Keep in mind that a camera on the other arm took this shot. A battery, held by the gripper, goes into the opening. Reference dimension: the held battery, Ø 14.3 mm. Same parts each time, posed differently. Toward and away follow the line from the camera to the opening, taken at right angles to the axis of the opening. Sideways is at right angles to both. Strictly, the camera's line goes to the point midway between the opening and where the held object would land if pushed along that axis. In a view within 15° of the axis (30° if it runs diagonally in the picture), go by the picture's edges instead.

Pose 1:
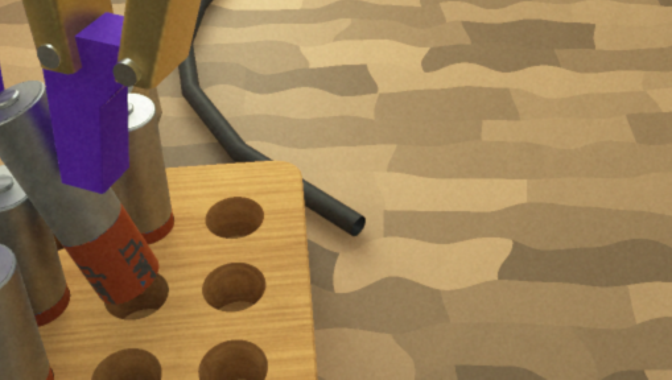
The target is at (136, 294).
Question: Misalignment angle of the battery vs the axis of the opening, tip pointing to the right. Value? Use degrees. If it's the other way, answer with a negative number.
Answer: 17.2
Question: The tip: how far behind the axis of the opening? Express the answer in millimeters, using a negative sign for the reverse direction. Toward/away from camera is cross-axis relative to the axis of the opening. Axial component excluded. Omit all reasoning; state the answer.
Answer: -5
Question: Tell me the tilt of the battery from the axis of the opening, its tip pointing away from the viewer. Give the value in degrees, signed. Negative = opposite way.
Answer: -10.1
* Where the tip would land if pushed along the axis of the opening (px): (136, 312)
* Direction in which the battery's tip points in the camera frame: [0.34, 0.80, 0.50]

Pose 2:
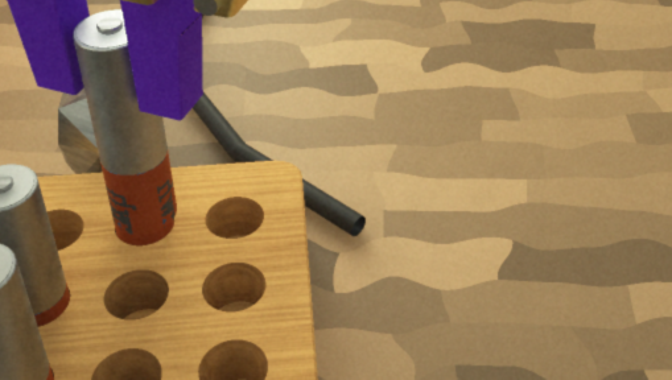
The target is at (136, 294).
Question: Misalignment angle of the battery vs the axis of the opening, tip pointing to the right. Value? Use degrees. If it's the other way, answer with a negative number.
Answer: 0.0
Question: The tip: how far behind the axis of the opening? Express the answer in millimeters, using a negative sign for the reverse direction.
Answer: 7
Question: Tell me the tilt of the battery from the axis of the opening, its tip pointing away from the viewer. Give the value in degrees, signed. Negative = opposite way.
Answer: 0.0
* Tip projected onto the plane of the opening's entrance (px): (155, 266)
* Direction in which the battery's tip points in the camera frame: [0.01, 0.81, 0.58]

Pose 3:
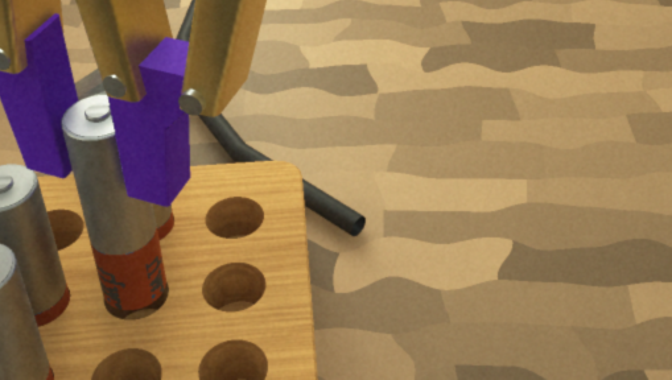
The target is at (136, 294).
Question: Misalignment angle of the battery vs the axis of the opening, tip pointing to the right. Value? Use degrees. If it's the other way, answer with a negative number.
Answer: 0.0
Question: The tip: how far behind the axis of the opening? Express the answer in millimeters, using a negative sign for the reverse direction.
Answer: 0
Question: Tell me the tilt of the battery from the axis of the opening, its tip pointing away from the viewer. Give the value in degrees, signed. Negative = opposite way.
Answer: 0.0
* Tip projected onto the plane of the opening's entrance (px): (136, 294)
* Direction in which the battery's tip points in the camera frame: [0.01, 0.81, 0.58]

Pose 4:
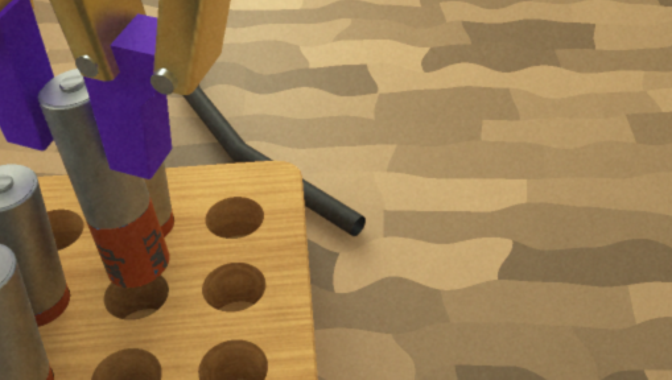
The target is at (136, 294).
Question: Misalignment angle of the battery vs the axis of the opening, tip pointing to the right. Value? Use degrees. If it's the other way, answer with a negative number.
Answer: 6.3
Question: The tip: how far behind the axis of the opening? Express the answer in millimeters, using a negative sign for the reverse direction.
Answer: 2
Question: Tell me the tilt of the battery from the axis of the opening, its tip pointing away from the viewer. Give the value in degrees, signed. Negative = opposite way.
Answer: -4.8
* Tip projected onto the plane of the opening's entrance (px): (143, 285)
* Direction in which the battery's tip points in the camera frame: [0.14, 0.83, 0.54]

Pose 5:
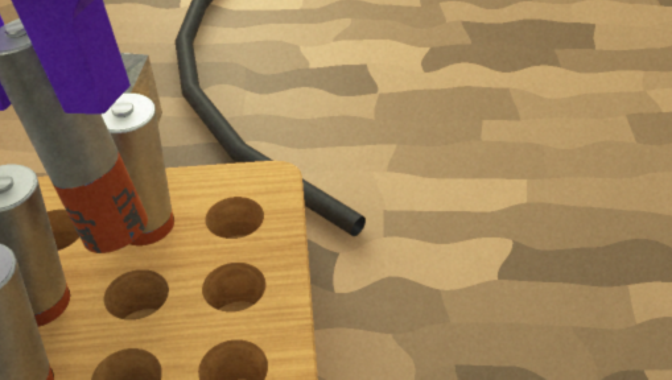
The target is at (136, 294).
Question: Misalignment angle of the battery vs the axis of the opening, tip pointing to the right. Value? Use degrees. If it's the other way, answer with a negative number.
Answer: 10.5
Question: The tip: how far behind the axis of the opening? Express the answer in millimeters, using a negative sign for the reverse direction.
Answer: -2
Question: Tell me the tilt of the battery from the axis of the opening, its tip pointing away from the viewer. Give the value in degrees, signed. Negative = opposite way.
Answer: -8.2
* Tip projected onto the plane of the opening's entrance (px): (131, 301)
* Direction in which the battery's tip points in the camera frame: [0.22, 0.83, 0.51]

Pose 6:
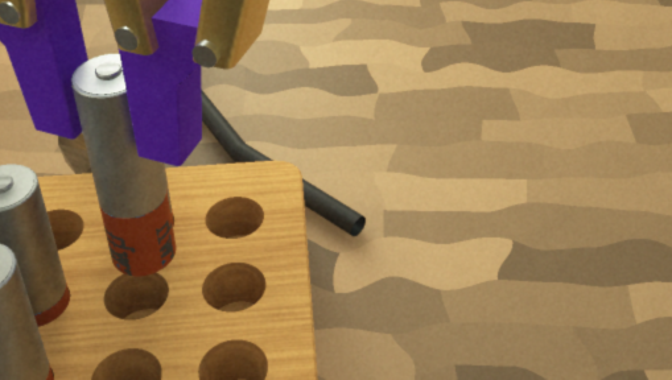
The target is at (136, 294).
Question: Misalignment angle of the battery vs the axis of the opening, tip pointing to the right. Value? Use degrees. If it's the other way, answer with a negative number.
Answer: 0.0
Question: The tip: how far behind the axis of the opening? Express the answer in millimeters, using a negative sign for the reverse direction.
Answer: 1
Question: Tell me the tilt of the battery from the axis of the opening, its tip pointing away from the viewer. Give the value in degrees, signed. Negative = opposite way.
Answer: 0.0
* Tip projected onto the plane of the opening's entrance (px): (150, 286)
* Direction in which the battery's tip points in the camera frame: [0.01, 0.81, 0.58]

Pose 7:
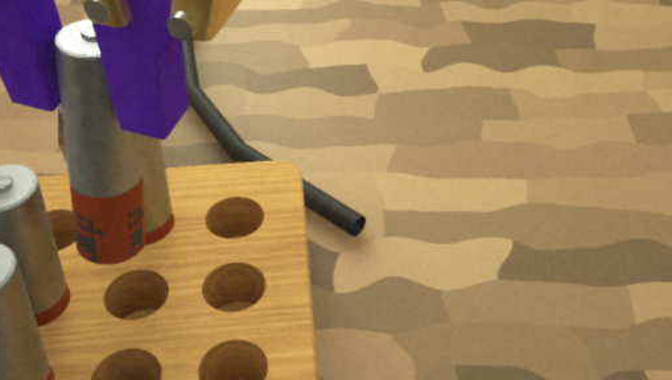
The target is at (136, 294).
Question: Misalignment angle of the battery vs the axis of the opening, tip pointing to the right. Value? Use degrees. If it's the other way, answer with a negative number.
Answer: -5.7
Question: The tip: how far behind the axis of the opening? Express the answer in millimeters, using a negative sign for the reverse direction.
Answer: -4
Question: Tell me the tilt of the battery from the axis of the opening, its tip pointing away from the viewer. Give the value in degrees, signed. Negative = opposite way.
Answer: -2.8
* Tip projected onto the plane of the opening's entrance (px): (127, 311)
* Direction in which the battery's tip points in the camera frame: [-0.07, 0.86, 0.51]

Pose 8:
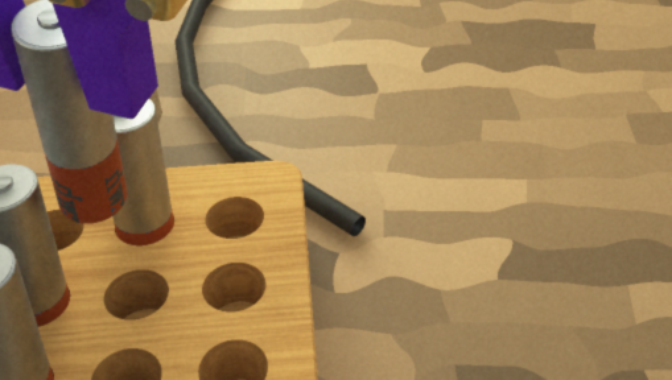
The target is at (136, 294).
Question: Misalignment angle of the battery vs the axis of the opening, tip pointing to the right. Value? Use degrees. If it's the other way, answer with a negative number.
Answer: -0.2
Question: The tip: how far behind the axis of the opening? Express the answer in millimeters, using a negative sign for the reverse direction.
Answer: 4
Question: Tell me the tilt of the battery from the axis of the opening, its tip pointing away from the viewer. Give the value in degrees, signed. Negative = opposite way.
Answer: 8.5
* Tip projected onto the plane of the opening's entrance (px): (113, 286)
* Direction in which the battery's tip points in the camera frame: [-0.05, 0.73, 0.69]
